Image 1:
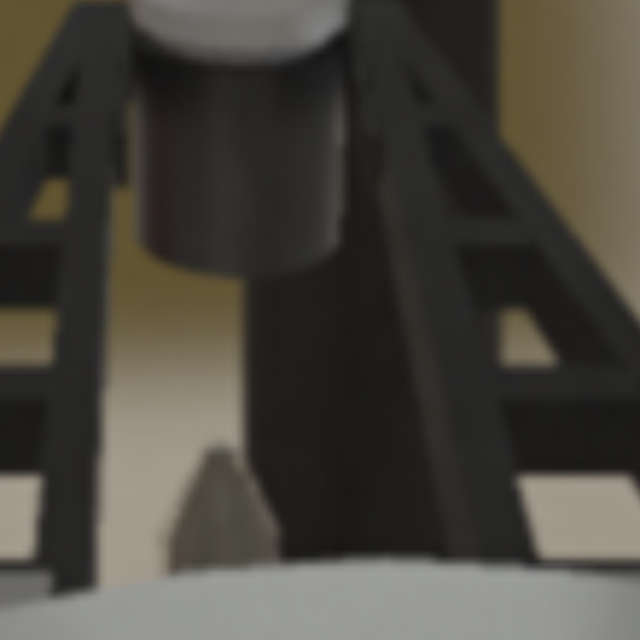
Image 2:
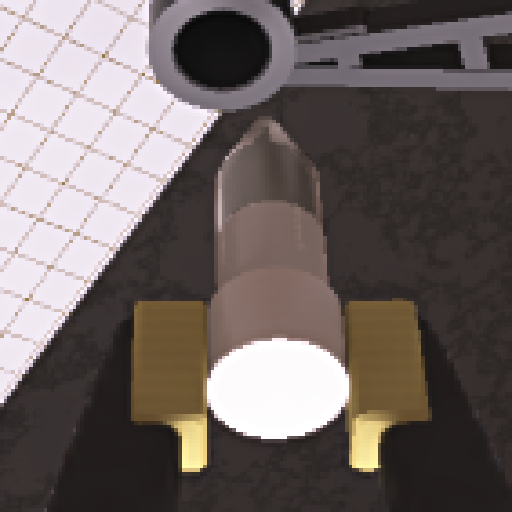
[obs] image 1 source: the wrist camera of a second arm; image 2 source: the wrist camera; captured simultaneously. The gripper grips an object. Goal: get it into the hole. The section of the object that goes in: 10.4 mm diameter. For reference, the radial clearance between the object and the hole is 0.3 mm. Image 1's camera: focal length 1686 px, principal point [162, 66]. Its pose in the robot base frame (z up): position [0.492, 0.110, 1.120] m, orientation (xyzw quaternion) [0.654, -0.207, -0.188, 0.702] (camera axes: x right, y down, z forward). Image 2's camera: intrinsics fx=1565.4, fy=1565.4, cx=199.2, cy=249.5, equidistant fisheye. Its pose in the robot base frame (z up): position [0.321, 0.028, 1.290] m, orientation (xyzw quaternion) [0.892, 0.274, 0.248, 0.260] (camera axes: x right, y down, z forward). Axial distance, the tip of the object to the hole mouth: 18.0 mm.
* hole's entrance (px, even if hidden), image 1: [235, 230]
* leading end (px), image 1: [220, 444]
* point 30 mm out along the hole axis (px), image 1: [230, 526]
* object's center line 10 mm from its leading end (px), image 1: [218, 541]
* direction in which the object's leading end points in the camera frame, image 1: [0.00, -0.94, -0.35]
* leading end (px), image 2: [264, 127]
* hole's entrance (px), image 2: [222, 51]
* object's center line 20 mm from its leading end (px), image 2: [270, 252]
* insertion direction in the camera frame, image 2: [0.00, -0.67, 0.75]
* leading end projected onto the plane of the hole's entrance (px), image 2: [259, 32]
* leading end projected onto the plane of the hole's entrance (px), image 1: [222, 256]

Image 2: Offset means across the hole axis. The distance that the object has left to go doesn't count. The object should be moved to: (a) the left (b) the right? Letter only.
a

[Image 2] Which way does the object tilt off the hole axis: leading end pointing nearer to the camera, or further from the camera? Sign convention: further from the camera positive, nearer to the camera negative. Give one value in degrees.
0

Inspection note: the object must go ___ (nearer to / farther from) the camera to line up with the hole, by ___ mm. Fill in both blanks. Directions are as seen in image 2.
Farther from, 2 mm

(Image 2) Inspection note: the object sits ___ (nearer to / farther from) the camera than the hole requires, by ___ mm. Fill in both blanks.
Nearer to, 2 mm

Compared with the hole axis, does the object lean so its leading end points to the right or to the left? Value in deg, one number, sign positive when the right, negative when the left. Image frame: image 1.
0

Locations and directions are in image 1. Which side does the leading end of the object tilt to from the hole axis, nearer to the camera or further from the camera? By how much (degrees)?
0°
